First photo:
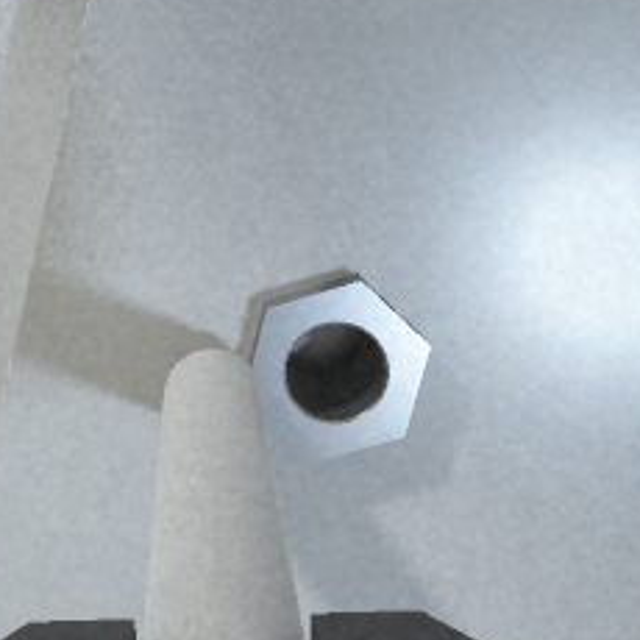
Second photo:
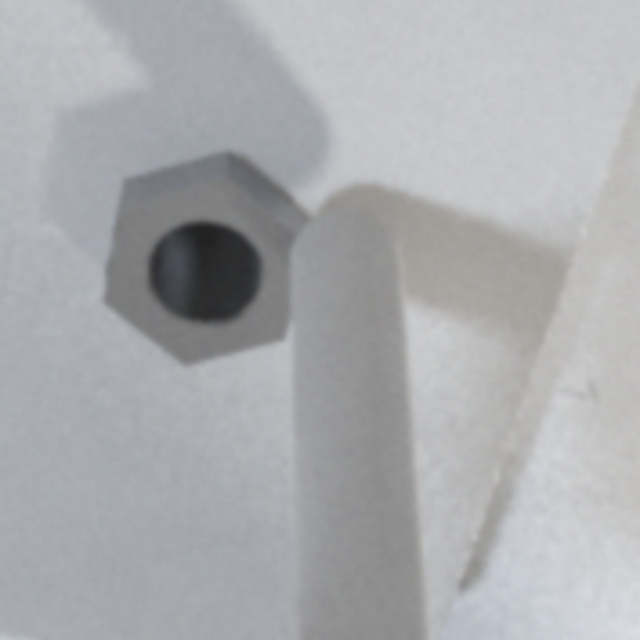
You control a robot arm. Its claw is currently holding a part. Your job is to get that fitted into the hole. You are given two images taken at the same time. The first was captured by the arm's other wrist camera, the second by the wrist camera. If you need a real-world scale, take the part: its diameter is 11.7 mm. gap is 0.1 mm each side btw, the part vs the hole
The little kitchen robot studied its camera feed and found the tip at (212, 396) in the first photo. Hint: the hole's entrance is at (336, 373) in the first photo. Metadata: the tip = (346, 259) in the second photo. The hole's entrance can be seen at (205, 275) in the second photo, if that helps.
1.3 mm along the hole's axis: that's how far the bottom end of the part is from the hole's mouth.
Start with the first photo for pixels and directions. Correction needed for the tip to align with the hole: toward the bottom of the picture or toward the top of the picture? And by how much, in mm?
Up, 2.8 mm
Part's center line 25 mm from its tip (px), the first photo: (214, 451)
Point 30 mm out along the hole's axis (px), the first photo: (362, 437)
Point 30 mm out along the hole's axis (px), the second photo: (197, 438)
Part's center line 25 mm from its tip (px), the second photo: (351, 394)
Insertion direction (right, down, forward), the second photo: [-0.03, -0.69, 0.72]
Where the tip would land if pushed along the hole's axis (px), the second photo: (345, 253)
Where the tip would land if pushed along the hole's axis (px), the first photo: (212, 393)

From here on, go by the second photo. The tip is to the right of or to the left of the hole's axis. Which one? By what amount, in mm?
Right, 14.8 mm

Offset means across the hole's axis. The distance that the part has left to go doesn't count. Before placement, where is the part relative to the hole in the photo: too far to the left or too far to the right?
It's too far to the right.

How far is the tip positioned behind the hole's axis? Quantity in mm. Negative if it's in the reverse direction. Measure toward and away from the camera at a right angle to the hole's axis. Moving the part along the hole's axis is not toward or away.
-2.8
